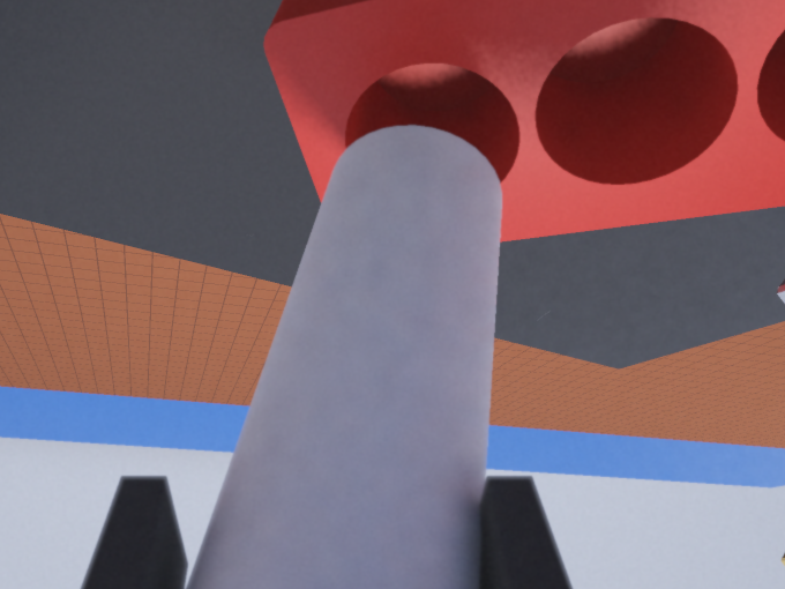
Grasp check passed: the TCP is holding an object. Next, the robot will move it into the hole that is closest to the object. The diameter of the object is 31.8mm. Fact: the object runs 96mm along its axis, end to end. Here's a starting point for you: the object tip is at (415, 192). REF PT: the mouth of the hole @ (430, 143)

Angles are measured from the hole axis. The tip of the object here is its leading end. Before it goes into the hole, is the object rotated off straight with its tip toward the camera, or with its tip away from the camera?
It's rotated with its tip toward the camera.

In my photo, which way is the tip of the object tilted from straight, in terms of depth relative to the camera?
Toward the camera

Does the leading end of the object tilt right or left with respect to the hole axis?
right

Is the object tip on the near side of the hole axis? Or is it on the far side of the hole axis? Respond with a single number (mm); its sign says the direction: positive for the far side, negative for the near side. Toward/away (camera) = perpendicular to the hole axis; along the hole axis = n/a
-3.0

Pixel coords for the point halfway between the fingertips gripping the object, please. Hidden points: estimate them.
(326, 523)

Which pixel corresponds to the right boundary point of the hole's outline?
(519, 148)

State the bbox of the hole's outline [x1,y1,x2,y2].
[345, 63, 520, 211]

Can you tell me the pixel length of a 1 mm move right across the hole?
4.7

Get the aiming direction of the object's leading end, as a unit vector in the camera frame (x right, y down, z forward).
[0.22, -0.67, 0.71]

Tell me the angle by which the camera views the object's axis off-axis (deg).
39

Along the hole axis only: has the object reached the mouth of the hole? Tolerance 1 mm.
no

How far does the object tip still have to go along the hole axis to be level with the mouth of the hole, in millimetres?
21.7 mm

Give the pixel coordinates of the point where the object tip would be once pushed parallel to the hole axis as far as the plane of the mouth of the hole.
(420, 130)
